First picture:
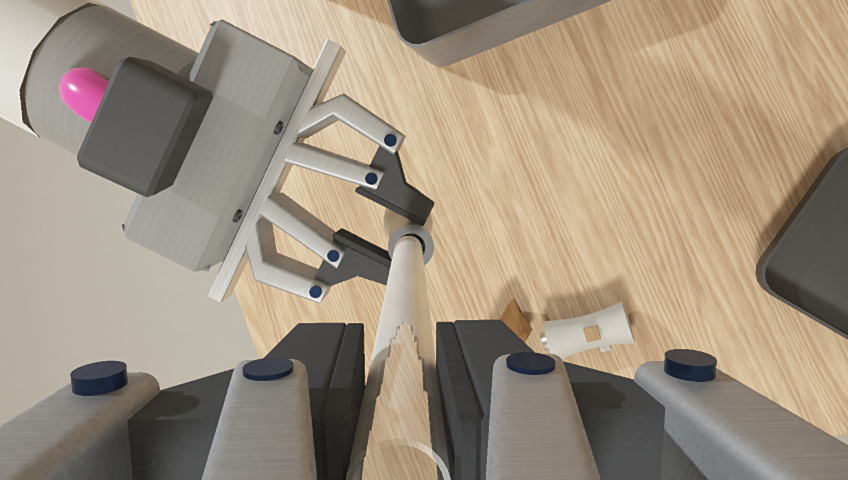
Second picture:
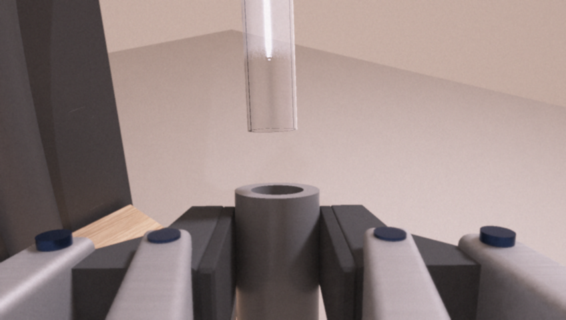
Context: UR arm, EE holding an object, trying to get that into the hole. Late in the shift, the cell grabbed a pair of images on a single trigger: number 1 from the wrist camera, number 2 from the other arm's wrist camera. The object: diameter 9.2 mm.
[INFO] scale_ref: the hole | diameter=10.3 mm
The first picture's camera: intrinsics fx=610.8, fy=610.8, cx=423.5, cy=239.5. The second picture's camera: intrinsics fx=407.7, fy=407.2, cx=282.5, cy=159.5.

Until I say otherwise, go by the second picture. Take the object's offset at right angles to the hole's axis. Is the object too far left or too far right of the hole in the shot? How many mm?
Left, 0.8 mm
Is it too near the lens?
Yes
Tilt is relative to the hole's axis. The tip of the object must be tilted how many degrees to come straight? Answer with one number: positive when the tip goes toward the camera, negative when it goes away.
+2°
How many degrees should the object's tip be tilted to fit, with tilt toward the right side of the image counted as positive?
-2°
